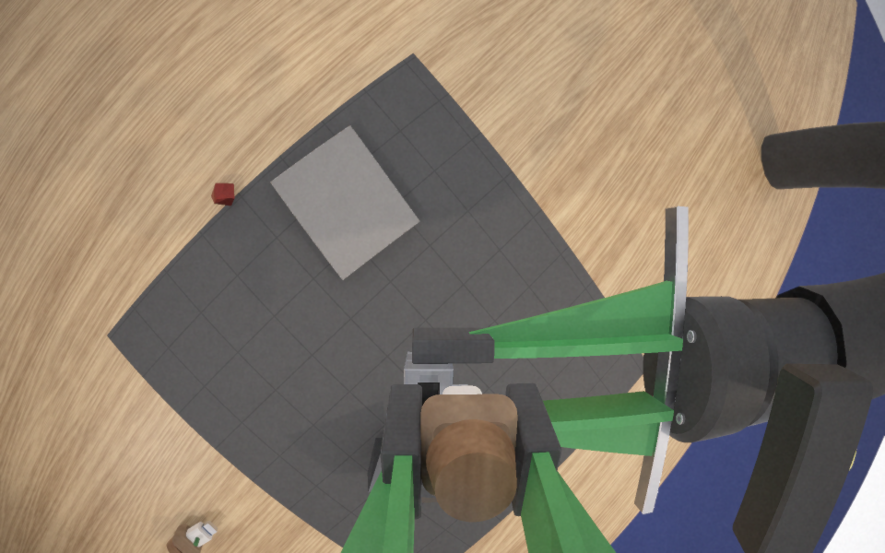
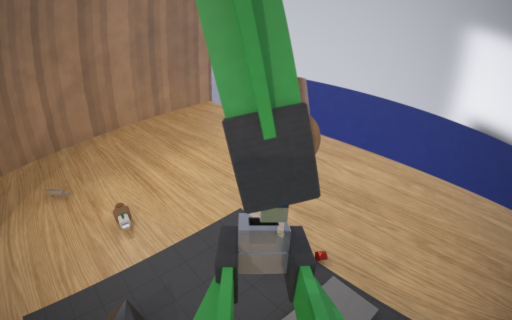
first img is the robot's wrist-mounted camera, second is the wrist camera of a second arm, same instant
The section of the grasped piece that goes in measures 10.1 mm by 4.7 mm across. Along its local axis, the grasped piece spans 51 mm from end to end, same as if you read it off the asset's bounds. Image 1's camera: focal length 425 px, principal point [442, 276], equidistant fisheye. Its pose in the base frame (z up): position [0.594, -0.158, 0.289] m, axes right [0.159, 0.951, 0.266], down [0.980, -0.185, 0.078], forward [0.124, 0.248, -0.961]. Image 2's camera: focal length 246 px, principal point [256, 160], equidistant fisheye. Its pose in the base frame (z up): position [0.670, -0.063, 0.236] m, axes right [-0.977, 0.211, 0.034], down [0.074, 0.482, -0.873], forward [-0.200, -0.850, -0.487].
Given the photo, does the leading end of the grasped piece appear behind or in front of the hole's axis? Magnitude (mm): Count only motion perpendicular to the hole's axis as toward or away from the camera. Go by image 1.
in front, 1.9 mm
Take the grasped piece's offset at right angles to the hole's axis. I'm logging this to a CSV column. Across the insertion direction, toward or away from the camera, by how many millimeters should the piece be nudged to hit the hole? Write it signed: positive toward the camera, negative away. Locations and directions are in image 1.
-1.9
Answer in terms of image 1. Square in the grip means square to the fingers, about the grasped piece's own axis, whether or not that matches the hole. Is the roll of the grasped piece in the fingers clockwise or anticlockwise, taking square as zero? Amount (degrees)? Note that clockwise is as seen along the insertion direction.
0°
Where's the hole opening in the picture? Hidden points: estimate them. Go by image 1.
[428, 400]
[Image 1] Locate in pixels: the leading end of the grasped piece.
[459, 399]
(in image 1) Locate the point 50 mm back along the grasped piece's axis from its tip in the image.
[475, 485]
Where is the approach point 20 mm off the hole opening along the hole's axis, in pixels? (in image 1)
[428, 425]
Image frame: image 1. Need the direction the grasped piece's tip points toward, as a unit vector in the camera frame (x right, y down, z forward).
[-0.03, -0.07, 1.00]
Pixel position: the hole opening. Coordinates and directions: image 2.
[263, 221]
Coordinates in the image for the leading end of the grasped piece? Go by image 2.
[273, 219]
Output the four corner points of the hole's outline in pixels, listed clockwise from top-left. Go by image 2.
[249, 217], [276, 217], [277, 224], [249, 224]
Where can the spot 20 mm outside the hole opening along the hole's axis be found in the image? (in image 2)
[265, 176]
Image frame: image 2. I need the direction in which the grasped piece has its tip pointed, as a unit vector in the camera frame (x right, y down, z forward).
[-0.03, 0.96, 0.26]
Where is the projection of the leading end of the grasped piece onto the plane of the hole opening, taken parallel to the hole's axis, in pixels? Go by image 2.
[272, 233]
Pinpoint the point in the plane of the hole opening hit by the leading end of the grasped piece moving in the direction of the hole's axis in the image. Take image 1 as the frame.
[458, 392]
